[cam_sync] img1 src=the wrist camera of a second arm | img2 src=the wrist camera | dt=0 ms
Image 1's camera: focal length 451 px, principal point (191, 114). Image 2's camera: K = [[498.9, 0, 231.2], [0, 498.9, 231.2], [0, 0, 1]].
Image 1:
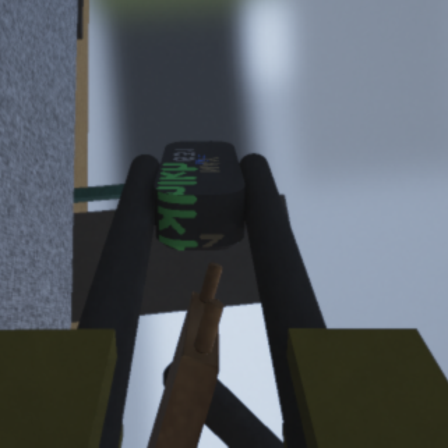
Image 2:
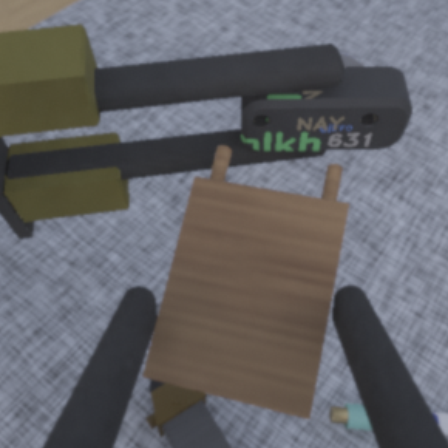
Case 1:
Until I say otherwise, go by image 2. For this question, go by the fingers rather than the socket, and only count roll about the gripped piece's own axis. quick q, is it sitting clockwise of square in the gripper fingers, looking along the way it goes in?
no
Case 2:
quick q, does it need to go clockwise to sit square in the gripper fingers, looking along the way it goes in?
yes
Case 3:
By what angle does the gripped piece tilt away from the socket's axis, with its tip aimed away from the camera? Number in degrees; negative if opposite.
-15.5
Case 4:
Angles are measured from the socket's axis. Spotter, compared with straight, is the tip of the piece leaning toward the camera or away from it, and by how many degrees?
Toward the camera, 15.5°
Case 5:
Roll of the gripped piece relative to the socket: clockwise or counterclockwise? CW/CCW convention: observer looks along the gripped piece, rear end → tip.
counterclockwise
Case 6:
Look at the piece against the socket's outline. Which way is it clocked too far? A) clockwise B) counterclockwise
B
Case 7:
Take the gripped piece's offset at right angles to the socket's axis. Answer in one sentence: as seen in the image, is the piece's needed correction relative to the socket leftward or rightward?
Its needed correction is rightward.
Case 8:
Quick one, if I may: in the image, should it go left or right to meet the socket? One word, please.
right
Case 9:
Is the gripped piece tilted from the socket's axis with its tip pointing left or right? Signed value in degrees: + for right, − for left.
+15.4
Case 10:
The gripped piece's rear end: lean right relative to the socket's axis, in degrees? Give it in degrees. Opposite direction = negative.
-15.4
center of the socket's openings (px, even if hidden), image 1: (214, 216)
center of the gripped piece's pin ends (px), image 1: (216, 280)
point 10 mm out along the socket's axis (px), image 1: (214, 245)
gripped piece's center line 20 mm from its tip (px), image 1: (196, 346)
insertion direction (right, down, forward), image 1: [-0.01, -0.98, -0.19]
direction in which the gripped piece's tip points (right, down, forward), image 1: [0.28, -0.96, 0.04]
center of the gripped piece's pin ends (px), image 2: (279, 156)
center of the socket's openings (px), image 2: (315, 121)
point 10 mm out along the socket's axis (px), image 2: (317, 144)
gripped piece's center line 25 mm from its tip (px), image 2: (262, 231)
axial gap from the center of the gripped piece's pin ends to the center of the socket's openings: 15 mm
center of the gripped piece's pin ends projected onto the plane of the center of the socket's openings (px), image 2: (277, 121)
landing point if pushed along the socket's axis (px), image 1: (215, 233)
